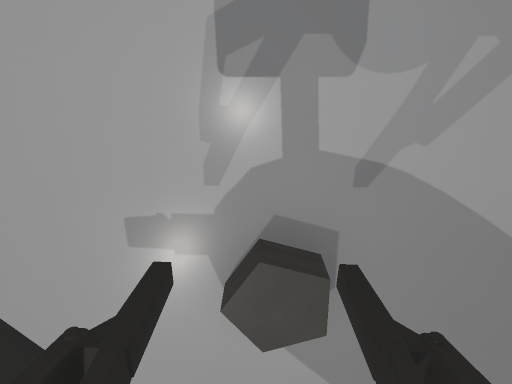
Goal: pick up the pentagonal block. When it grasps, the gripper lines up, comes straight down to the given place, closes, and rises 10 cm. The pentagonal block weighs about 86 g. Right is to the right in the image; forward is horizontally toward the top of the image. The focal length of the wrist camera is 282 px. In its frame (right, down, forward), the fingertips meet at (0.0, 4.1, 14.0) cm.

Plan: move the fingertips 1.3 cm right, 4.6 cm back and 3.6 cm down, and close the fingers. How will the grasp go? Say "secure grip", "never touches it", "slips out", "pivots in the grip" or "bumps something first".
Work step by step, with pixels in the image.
Open fingertips: (213, 297) and (335, 298)
Their height above the table: 1.6 cm
Way in: clear.
The fingers overlap it by 1.2 cm from their tips.
Width at the pads: 6.8 cm
Once gripped, the pads press on it head-on.
Weight: about 86 g
Center of mass: (278, 294), 0.3 cm horizontally from the middle of where it's gripped
The pads can hold that.
Answer: secure grip
